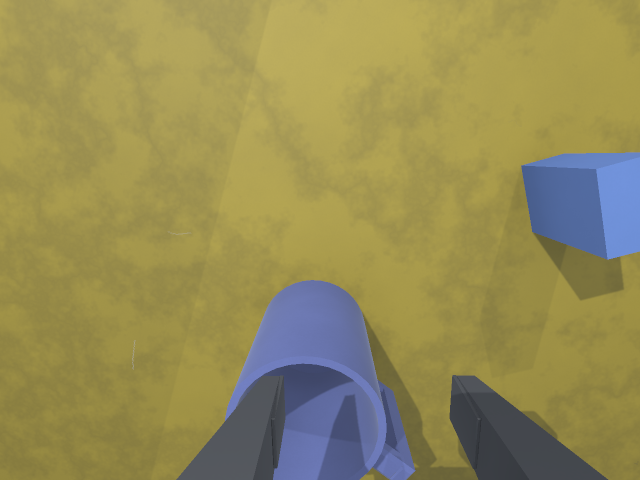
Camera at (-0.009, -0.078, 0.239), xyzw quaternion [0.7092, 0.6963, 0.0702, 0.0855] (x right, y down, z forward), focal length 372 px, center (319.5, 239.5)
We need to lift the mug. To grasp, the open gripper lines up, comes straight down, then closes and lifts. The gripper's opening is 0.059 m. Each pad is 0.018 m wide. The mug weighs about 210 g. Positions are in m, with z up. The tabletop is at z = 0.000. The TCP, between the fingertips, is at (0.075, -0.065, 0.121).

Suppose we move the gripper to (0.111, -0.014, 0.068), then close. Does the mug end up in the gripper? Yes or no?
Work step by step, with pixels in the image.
Open fingertips: (397, 393) and (513, 393)
Their height above the table: 0.068 m
Way in: a finger hits the mug at (386, 428).
Answer: No

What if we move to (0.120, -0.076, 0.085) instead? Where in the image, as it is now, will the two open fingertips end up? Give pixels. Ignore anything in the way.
(275, 432) and (398, 432)

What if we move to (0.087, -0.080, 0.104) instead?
(255, 397) and (399, 396)

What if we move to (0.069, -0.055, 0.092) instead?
(314, 341) and (452, 340)

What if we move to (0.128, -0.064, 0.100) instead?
(298, 472) and (432, 472)

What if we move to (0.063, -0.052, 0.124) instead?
(319, 370) and (493, 370)

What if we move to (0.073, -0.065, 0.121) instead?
(284, 392) and (450, 392)

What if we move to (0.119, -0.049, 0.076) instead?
(331, 417) and (449, 417)

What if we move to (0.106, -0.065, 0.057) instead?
(300, 372) and (409, 372)
